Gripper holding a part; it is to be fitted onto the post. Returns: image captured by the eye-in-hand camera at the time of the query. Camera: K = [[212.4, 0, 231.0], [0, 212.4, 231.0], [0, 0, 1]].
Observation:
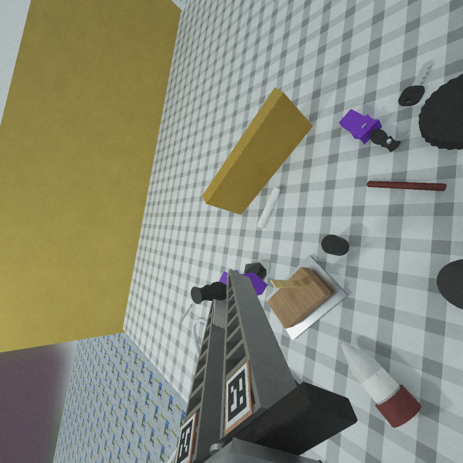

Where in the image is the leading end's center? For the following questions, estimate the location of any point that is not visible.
(257, 283)
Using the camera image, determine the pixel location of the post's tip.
(273, 283)
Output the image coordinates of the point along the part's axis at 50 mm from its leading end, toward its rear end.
(217, 291)
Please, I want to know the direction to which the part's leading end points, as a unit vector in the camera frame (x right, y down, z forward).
[0.67, 0.07, 0.74]
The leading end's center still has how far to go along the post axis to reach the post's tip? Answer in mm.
19 mm
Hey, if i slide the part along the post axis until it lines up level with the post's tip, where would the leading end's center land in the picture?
(270, 283)
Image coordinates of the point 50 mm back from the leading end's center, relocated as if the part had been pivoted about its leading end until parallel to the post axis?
(214, 283)
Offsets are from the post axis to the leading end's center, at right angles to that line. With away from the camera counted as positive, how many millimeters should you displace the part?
-3 mm
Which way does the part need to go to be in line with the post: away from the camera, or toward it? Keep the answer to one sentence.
It needs to go toward the camera.
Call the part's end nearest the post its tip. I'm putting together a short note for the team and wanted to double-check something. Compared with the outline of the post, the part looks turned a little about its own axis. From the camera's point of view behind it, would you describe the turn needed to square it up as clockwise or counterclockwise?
Clockwise
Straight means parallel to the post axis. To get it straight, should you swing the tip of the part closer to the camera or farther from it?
closer
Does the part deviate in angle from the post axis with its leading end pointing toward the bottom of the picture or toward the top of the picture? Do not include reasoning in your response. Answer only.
up
